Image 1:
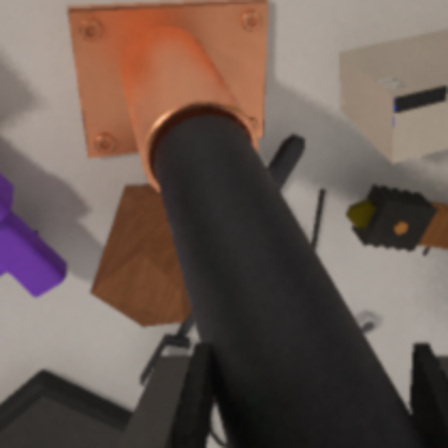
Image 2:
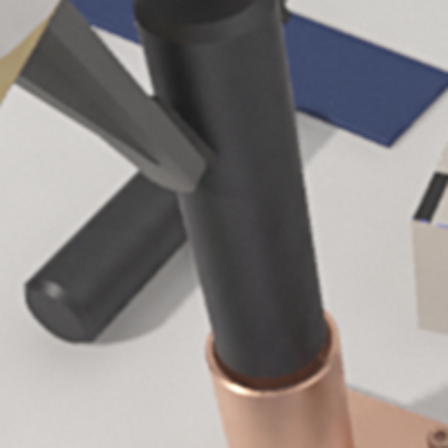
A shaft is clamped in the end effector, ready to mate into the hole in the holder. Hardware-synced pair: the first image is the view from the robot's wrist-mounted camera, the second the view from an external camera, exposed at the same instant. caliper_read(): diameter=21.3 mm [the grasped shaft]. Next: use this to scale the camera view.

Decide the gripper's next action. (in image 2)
It's lined up and straight, so push it straight in.
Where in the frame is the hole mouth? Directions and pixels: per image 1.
[202, 155]
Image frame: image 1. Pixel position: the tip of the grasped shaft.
[202, 155]
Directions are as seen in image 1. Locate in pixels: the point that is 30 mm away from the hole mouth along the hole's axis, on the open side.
[238, 238]
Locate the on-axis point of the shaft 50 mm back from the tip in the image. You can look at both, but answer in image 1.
[272, 323]
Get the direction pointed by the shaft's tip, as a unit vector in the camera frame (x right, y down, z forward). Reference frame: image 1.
[-0.31, -0.47, 0.82]
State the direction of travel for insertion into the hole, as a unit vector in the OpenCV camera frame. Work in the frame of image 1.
[-0.32, -0.47, 0.82]
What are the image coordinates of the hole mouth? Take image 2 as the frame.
[272, 342]
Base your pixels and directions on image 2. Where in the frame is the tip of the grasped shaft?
[272, 341]
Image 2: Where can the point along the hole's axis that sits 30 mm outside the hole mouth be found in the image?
[251, 230]
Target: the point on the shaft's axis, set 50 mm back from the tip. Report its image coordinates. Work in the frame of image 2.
[233, 144]
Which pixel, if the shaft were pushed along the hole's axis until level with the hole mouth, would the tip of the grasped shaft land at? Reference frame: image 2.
[272, 341]
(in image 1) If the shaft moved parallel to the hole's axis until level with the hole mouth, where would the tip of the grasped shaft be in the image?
[202, 155]
